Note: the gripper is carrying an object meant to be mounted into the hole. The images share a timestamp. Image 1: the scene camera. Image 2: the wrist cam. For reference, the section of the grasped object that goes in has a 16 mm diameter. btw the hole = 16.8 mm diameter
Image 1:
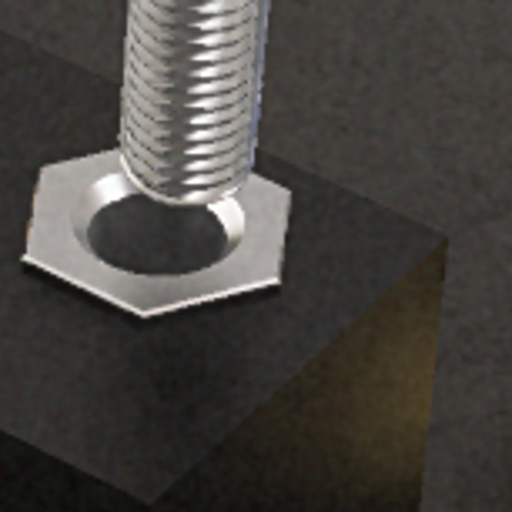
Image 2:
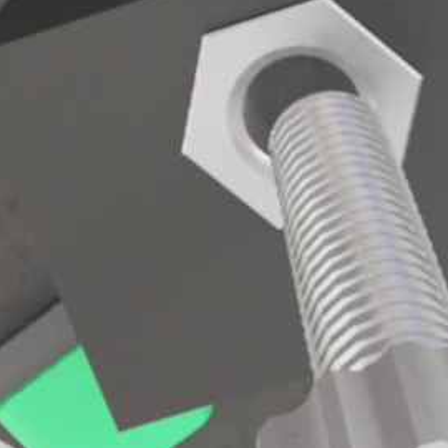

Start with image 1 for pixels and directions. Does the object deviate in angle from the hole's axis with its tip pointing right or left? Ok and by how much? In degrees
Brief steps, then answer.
Tip at x=186, y=160
20 mm back along its center line: x=196, y=39
If it were straight, that would be at x=193, y=16
The difference has a component of 3.9 px right
At about 8.83 px/mm, that's 3.9 / 8.83 = 0.4 mm
Its back end leans asin(0.4 / 20) = 1° that way, so its tip points left
=> left, 1°

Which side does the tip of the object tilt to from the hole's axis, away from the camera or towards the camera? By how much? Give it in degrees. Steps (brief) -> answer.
Tip at x=186, y=160
20 mm back along its center line: x=196, y=39
If it were straight, that would be at x=193, y=16
The difference has a component of 19.7 px towards the camera
At about 5.17 px/mm, that's 19.7 / 5.17 = 3.8 mm
Its back end leans asin(3.8 / 20) = 11° that way, so its tip points away from the camera
=> away, 11°

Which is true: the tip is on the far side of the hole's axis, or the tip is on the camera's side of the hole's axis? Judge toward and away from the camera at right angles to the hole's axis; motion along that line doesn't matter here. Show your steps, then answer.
Image 1: tip at x=186, y=160, hole at x=157, y=221
Image 2: tip at x=327, y=143, hole at x=301, y=117
Let g be the gap along the axis, d the offset away from image 1's camera, and s the offset to the right in image 1
s ≈ 3.0 mm
In image 1 it looks 7.3 mm out along the axis: 0.79 g + 0.61 d = 7.3
In image 2 it looks 3.8 mm across the axis (right is positive): -0.86 d + 0.51 s = 3.8
Solving: g = 11.3 mm, d = -2.6 mm
=> camera's side
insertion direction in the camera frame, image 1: [-0.05, 0.69, 0.72]
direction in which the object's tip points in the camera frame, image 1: [-0.07, 0.54, 0.84]
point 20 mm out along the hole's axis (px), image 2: x=294, y=176
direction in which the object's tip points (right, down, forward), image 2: [-0.16, -0.34, 0.93]
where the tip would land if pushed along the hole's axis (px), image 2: x=329, y=111
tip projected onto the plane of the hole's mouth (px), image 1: x=182, y=236
